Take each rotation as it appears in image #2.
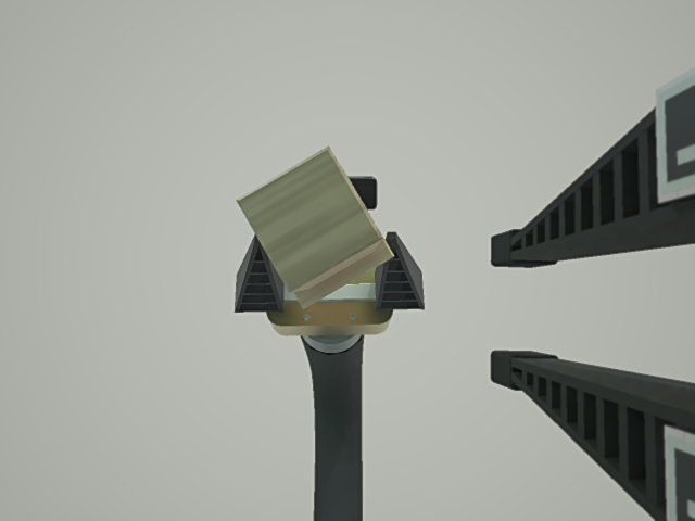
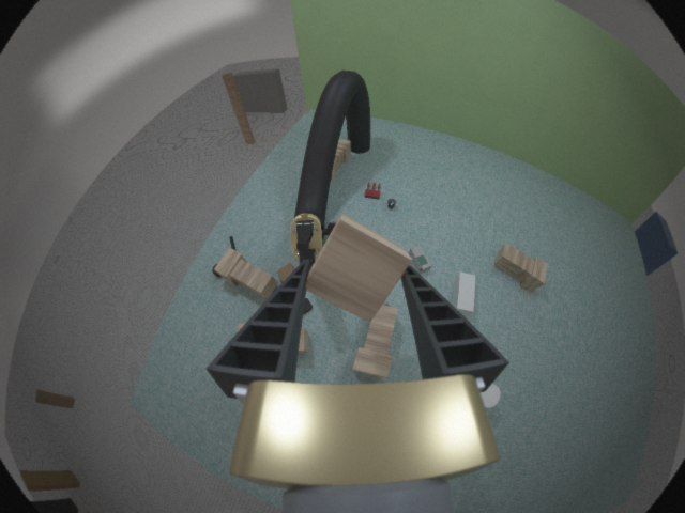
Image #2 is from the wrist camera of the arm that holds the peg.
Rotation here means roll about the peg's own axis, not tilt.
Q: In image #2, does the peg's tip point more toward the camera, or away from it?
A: away

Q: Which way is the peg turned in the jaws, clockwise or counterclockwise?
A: clockwise

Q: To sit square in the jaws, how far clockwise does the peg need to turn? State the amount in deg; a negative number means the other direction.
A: -29
